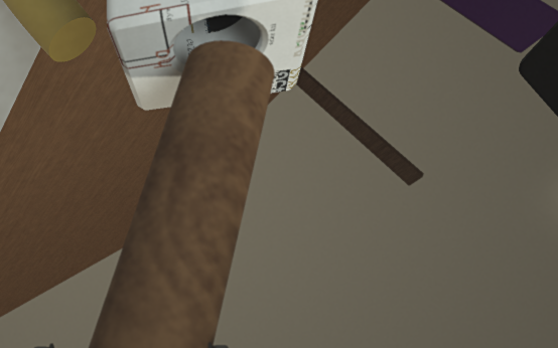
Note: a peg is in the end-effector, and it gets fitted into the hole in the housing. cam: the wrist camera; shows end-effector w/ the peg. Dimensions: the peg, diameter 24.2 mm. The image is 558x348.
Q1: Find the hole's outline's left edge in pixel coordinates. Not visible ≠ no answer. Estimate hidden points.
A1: (174, 58)
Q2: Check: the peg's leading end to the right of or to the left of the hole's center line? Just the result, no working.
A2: right
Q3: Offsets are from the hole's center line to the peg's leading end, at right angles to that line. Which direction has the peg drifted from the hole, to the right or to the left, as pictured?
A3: It has drifted to the right.
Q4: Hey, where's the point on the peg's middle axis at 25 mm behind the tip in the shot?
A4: (207, 146)
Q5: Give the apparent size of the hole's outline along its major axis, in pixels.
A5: 89 px
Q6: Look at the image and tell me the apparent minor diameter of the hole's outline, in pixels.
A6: 52 px
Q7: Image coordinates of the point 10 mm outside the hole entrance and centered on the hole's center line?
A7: (221, 78)
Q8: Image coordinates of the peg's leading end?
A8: (229, 69)
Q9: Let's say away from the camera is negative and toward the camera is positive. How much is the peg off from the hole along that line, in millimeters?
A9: -2 mm
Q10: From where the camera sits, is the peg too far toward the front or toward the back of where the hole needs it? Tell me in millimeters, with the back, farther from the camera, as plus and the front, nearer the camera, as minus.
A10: +2 mm
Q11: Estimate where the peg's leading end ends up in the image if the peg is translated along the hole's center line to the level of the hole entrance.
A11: (225, 51)
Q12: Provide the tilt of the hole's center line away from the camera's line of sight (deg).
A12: 53 degrees
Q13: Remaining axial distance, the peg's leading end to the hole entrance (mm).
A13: 6 mm
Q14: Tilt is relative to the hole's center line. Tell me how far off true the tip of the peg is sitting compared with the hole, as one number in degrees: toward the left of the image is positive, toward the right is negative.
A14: -20°
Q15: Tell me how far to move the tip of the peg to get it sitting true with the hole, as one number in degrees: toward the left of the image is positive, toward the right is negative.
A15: 20°
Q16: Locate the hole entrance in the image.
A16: (216, 49)
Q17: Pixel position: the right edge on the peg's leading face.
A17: (274, 72)
